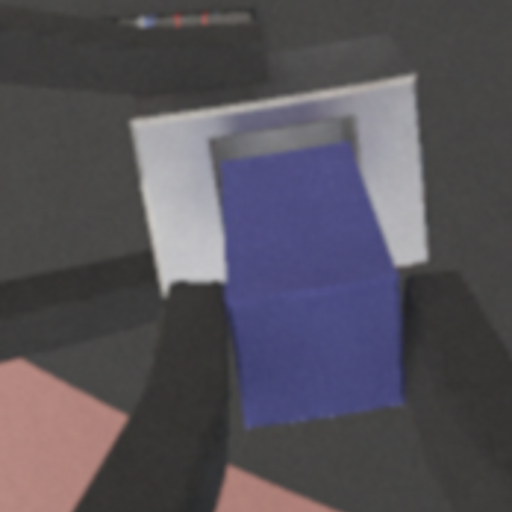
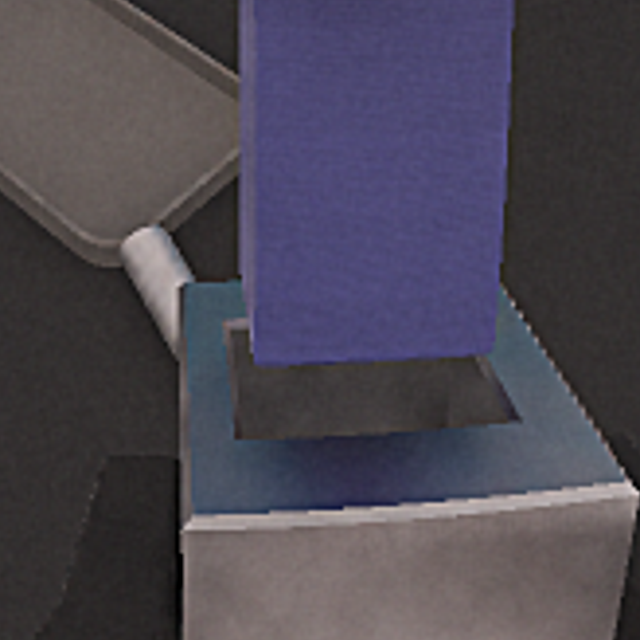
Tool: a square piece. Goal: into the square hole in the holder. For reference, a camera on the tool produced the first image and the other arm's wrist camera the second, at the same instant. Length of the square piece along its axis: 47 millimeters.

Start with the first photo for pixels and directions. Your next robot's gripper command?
It's lined up and straight, so guide it straight in.
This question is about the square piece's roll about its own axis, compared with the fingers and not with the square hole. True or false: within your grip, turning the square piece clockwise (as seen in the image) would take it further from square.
False
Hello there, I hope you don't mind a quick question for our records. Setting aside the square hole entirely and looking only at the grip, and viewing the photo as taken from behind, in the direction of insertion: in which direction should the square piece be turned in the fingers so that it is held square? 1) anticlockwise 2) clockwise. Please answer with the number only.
2
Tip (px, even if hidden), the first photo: (292, 205)
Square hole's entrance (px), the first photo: (291, 192)
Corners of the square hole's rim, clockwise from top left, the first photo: (212, 141), (352, 118), (364, 240), (231, 261)
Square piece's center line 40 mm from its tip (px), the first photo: (315, 331)
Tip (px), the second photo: (357, 315)
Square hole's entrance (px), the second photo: (360, 368)
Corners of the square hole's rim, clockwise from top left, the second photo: (230, 322), (454, 310), (512, 418), (243, 436)
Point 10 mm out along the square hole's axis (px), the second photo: (363, 280)
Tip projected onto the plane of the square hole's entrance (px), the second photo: (356, 369)
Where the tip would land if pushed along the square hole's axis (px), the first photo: (289, 190)
